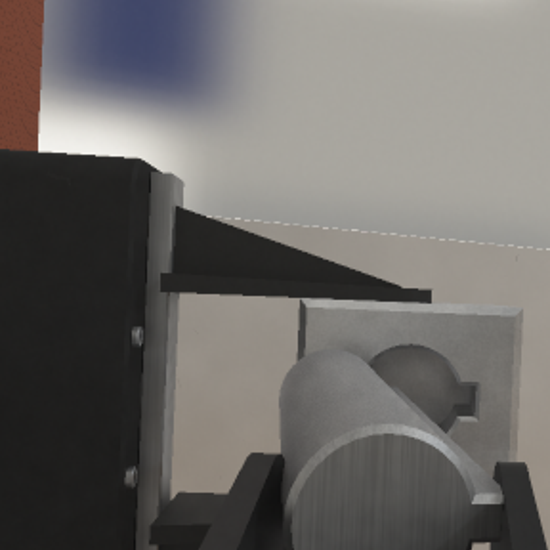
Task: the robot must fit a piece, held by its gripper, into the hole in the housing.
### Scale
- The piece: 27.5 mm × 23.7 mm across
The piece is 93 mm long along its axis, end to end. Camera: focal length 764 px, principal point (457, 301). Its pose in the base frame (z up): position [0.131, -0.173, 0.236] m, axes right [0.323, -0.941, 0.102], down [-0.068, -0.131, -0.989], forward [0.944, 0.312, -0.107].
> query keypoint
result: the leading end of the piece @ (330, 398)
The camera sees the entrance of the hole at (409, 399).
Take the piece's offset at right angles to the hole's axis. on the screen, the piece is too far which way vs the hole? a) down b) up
b
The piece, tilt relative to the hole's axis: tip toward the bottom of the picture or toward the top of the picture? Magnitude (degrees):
Up, 2°
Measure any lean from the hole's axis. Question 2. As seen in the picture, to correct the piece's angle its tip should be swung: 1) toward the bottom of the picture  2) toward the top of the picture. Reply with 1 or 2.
1
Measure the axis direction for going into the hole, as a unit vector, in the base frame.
[0.93, 0.35, -0.10]
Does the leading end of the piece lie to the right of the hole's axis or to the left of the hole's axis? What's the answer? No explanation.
Left
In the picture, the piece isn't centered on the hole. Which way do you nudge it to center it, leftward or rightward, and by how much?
Rightward, 19 mm
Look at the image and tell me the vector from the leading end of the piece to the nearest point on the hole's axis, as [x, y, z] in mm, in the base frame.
[6.6, -17.4, 0.7]
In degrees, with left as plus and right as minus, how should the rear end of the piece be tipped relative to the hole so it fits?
+11°
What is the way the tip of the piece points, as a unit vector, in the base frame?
[0.85, 0.53, -0.09]
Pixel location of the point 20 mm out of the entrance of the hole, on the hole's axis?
(406, 411)
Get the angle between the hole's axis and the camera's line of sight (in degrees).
8°
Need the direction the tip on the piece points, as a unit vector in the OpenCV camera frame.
[-0.23, -0.04, 0.97]
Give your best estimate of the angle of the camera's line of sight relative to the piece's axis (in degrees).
10°
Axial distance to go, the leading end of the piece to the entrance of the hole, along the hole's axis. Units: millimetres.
Can't tell exactly from nearly end-on: about 0 to 17 mm. A look from the side would help.
